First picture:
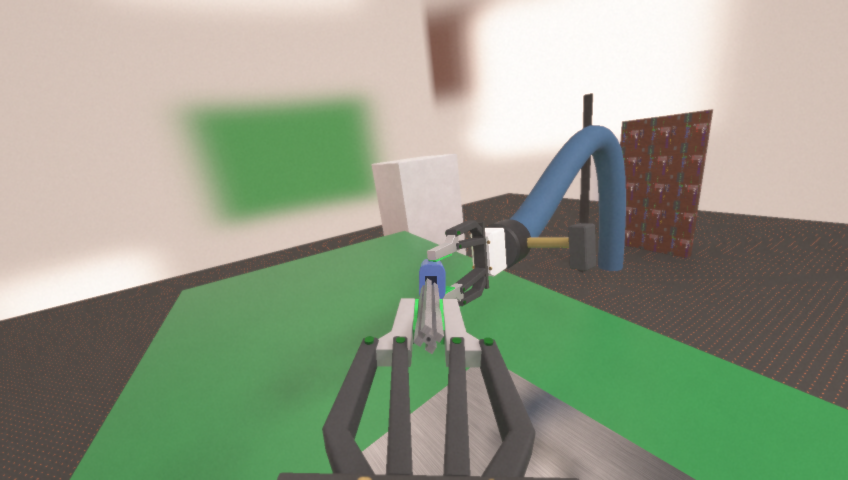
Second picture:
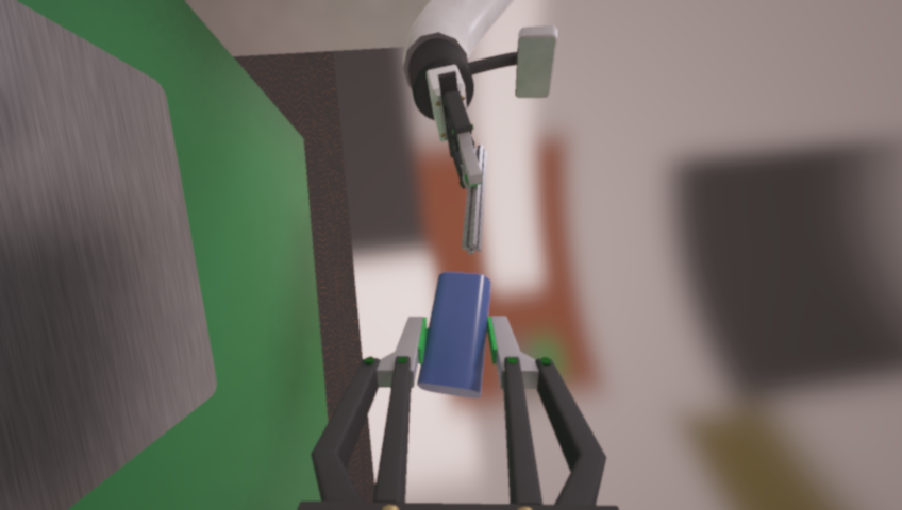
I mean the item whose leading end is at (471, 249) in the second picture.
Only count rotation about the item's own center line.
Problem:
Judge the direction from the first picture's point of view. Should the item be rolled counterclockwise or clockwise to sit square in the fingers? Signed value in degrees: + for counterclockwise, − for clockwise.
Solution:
31.7
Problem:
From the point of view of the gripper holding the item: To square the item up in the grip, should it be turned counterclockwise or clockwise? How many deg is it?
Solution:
31.7° counterclockwise
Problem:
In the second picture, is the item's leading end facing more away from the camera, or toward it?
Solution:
Toward
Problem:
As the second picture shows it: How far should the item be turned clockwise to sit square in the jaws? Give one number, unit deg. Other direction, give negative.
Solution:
31.7
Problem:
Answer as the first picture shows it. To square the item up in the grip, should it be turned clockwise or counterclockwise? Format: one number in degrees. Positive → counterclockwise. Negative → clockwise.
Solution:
31.7
